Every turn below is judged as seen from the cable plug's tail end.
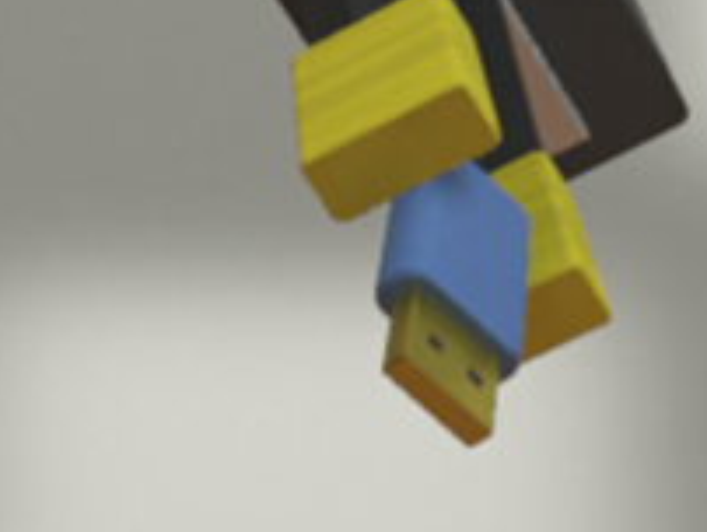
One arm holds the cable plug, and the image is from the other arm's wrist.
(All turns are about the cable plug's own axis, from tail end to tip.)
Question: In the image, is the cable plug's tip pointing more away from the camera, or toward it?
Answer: toward

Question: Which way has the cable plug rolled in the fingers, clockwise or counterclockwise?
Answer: clockwise

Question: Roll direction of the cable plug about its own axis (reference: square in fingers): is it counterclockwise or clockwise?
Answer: clockwise
